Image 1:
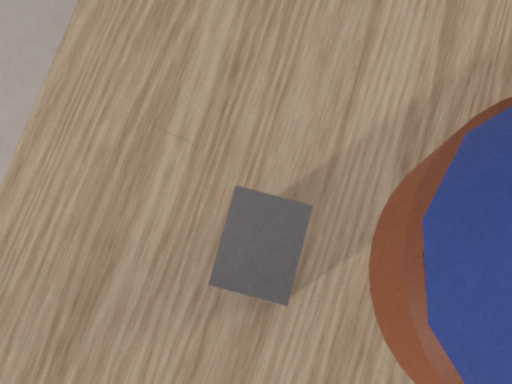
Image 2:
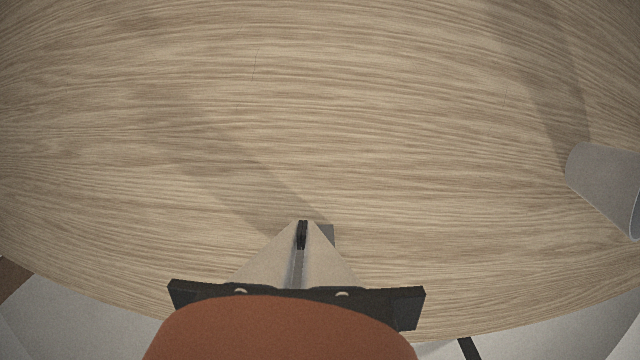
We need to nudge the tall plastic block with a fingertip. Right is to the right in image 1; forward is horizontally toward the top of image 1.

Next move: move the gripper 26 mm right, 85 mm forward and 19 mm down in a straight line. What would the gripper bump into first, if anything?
Nothing
